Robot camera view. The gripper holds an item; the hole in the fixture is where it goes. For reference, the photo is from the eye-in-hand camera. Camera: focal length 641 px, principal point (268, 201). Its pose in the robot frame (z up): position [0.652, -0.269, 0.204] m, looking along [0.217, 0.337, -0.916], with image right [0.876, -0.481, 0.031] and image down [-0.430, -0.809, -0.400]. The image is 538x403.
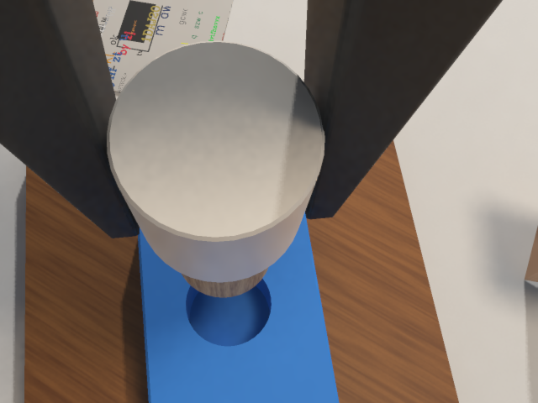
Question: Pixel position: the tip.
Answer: (223, 249)

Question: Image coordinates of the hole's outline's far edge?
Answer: (224, 262)

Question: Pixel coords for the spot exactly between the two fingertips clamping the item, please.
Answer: (221, 208)

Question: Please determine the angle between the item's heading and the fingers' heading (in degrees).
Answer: 17°

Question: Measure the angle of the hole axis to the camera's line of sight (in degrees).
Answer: 15°

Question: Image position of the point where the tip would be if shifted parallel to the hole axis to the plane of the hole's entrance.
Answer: (227, 284)

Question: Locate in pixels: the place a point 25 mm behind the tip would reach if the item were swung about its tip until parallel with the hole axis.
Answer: (219, 209)

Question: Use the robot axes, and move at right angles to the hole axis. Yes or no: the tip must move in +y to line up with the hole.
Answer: No

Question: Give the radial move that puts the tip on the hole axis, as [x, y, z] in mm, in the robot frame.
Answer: [-2.2, -5.1, 0.0]

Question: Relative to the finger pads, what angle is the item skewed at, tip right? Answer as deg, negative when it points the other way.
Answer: -1

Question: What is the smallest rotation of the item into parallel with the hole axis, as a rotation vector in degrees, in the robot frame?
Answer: [-6, 2, 0]

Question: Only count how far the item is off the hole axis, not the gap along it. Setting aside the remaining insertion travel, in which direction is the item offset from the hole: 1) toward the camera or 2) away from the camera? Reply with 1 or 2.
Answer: 2

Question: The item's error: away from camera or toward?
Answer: Away from the camera.

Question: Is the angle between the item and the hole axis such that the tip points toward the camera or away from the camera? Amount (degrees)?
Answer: Away, 6°

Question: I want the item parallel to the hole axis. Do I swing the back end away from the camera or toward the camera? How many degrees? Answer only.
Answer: Away, 6°

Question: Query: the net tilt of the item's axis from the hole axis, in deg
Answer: 6°

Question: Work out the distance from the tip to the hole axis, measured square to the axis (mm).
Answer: 6 mm
